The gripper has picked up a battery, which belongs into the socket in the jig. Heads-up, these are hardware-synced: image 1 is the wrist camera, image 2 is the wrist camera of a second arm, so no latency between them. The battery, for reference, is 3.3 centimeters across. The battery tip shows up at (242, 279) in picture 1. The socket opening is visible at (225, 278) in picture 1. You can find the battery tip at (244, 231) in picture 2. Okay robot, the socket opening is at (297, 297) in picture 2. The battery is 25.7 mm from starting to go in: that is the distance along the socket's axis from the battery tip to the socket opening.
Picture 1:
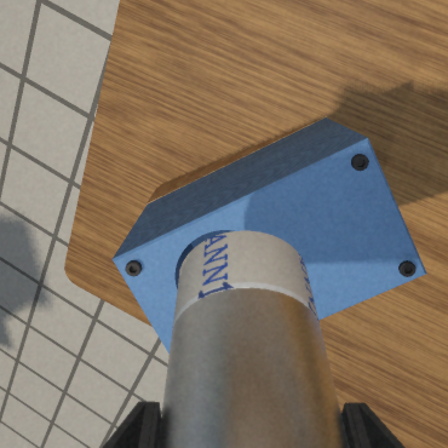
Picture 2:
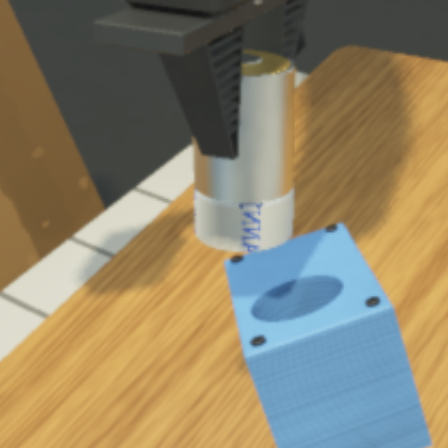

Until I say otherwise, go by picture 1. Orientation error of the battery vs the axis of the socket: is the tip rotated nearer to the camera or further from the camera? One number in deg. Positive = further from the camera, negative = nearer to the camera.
-18

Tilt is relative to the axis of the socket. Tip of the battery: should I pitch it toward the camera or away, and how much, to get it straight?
Away, 18°

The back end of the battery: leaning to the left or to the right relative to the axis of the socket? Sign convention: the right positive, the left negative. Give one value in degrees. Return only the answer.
+1

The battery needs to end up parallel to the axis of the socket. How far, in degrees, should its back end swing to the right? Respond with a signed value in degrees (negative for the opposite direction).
-1

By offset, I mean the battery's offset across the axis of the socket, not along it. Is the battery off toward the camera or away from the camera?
toward the camera

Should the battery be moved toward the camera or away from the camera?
away from the camera

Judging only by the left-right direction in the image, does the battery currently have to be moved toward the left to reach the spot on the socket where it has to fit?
Yes
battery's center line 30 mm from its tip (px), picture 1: (249, 395)
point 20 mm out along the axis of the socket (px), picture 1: (224, 313)
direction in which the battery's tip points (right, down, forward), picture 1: [-0.01, -0.50, 0.87]
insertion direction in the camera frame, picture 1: [0.01, -0.21, 0.98]
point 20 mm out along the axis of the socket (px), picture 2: (280, 247)
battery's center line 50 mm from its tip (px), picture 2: (243, 94)
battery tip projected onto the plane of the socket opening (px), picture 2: (266, 295)
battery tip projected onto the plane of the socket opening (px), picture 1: (240, 239)

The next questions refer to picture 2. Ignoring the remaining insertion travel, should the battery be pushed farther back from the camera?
No.

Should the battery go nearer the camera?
Yes
